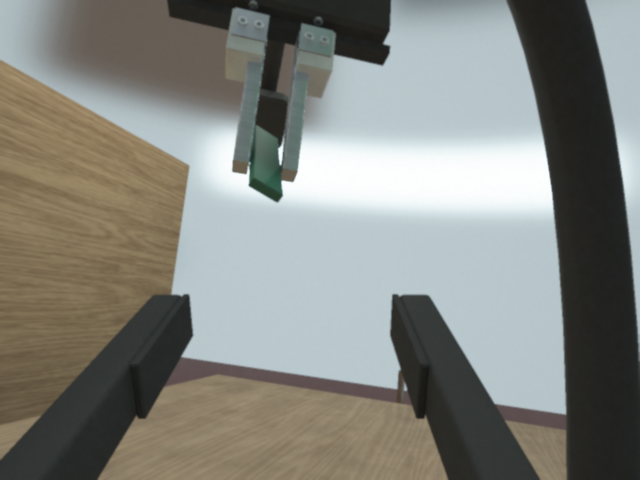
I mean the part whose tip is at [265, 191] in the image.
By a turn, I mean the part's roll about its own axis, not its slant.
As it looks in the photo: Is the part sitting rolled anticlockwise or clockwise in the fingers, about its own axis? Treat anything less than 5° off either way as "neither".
clockwise

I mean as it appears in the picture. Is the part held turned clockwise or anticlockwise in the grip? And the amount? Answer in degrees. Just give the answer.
23.9° clockwise

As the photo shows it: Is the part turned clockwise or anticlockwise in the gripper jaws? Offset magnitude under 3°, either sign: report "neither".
clockwise

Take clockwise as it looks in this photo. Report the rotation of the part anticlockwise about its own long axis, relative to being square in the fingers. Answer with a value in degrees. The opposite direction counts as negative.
-23.9
